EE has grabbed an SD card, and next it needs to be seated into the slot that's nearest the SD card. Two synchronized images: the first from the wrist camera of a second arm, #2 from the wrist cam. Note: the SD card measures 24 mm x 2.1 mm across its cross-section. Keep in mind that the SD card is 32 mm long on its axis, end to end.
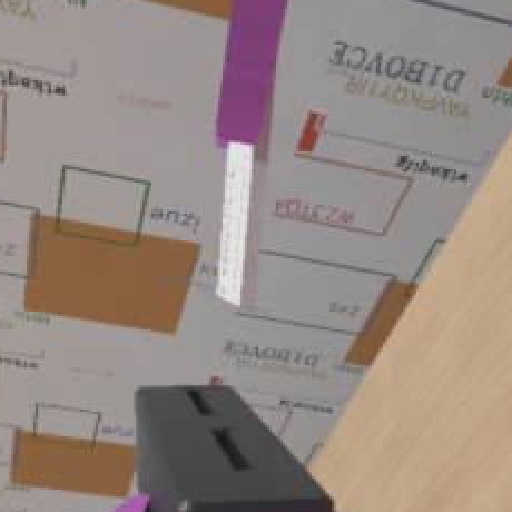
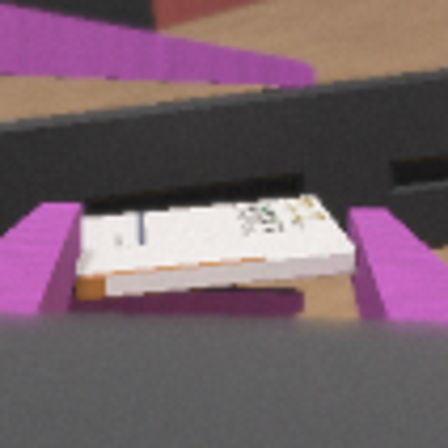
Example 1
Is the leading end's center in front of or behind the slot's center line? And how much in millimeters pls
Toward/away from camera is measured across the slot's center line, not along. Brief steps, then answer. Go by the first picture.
Leading end at [234, 301], slot at [232, 447]
Gap along the axis ≈ 21.8 mm
Pushed straight in, it lands at [232, 447]
Its miss has a component of 0.2 px away from the viewer
Scale that way ≈ 1.63 px/mm
Offset = 0.2 / 1.63 = 0.1 mm
Final answer: behind, 0.1 mm

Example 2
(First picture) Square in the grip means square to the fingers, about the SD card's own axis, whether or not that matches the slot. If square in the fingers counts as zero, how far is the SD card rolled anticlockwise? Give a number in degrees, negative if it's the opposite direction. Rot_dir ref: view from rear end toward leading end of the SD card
6

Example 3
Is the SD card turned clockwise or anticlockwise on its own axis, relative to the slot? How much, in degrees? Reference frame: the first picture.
clockwise, 2°

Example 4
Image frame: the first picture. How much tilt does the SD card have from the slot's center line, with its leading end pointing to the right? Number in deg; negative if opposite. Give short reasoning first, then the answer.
Leading end at [234, 301]
20 mm back along its center line: [246, 156]
If it were straight, that would be at [236, 155]
The difference has a component of 10.2 px to the right
At about 7.17 px/mm, that's 10.2 / 7.17 = 1.4 mm
Its rear end leans asin(1.4 / 20) = 4° that way, so its leading end points to the left
Final answer: -4

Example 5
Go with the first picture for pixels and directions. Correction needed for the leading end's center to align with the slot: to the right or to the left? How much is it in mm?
0.0 mm
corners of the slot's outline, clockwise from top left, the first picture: [212, 429], [227, 428], [255, 468], [237, 469]
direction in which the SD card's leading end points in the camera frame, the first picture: [-0.08, 0.96, 0.26]
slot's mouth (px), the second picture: [195, 201]
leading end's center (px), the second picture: [199, 217]
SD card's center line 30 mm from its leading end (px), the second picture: [216, 271]
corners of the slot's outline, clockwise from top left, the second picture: [89, 203], [297, 178], [300, 199], [92, 224]
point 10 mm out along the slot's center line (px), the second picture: [196, 208]
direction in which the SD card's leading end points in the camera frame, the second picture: [-0.08, -0.13, 0.99]
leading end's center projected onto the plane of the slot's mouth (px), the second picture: [196, 201]
